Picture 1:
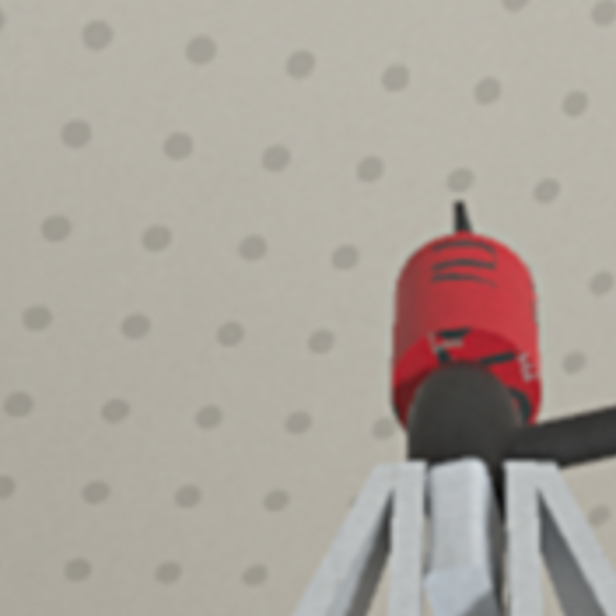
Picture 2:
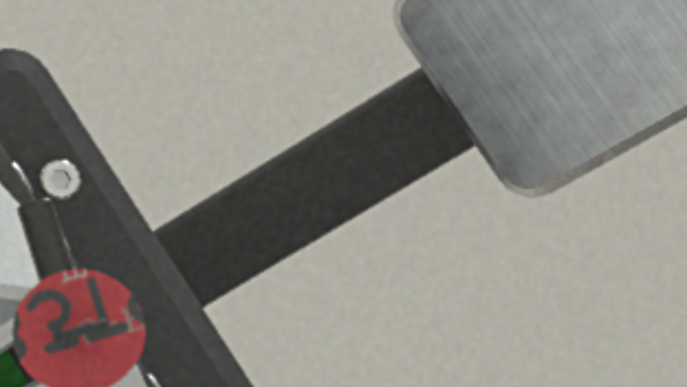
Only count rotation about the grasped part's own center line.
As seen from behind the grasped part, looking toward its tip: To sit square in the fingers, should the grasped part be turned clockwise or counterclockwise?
Clockwise

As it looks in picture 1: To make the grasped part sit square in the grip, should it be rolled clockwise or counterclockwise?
Clockwise

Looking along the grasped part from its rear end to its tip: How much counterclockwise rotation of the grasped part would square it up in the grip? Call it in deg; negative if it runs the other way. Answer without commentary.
-15

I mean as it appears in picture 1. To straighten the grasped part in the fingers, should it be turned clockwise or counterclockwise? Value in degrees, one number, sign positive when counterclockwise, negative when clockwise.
-15
